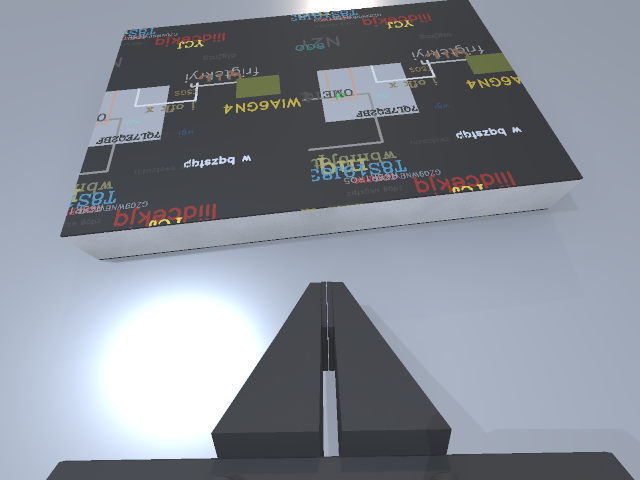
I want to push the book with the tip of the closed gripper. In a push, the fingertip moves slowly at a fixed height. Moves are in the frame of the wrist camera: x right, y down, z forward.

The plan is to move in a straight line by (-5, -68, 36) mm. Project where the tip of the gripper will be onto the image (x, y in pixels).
(314, 143)

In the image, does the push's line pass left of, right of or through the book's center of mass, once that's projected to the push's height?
Through it

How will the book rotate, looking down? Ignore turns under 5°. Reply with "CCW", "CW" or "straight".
straight

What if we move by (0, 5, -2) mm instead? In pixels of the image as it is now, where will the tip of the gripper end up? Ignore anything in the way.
(327, 318)
